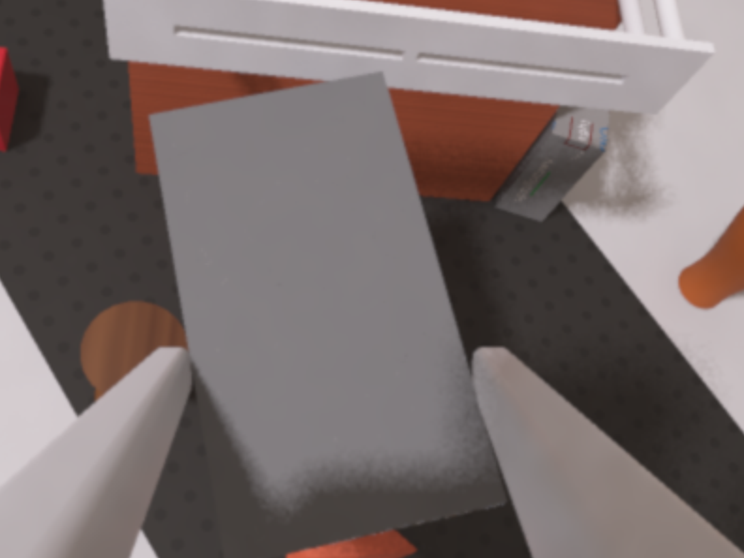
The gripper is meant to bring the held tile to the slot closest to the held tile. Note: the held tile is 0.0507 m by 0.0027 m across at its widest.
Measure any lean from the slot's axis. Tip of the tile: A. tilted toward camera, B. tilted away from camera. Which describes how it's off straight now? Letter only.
A
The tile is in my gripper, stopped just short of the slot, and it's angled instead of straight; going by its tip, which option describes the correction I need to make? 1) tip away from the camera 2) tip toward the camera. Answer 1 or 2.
1
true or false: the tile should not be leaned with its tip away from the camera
false
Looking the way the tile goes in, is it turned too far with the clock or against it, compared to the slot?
Against it
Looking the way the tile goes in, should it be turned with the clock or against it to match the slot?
With it
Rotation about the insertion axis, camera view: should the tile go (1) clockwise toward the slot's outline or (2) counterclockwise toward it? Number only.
1
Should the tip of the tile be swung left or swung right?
It should be swung right.
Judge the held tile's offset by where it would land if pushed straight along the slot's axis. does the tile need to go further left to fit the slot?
no
